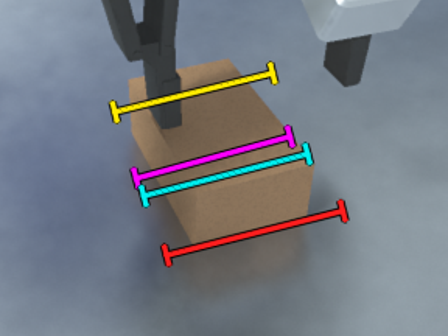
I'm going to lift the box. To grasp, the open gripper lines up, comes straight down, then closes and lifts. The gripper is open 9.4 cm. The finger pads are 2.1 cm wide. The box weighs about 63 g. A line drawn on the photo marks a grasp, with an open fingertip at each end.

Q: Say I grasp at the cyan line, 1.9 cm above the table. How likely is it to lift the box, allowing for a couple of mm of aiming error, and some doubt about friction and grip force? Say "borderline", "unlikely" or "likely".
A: likely
